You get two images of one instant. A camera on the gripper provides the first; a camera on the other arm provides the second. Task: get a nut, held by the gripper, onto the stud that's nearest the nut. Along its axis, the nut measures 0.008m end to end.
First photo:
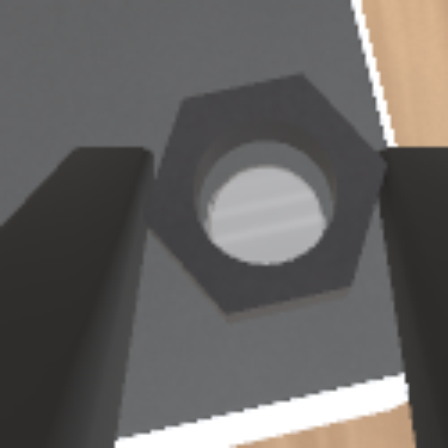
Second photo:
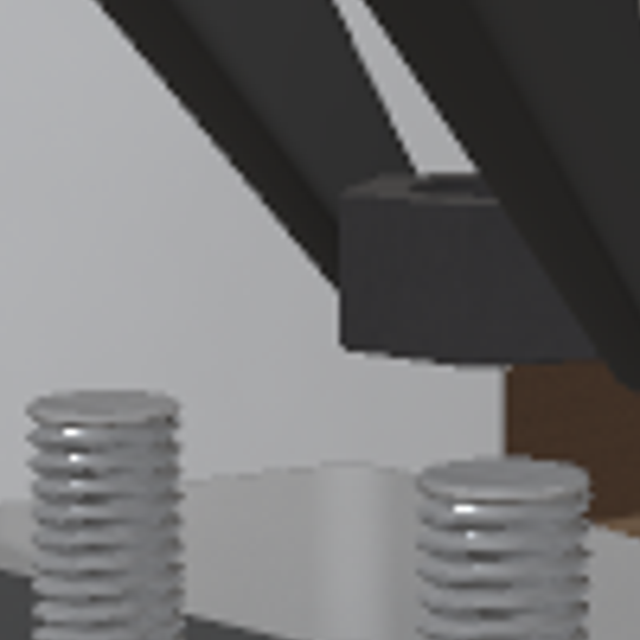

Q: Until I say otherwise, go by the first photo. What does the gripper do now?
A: It's lined up and straight, so push it straight on.
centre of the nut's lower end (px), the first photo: (265, 208)
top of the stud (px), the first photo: (265, 222)
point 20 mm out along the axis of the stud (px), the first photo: (264, 179)
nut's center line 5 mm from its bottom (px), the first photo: (265, 198)
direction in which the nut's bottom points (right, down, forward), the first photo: [0.00, 0.36, 0.93]
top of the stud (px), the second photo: (503, 473)
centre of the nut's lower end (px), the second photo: (504, 342)
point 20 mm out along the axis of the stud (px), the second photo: (505, 107)
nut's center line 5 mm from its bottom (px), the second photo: (504, 251)
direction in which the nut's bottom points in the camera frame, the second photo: [0.01, 0.97, 0.22]
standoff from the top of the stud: 7.3 mm
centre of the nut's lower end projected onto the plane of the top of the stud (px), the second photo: (503, 473)
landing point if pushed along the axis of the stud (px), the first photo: (265, 222)
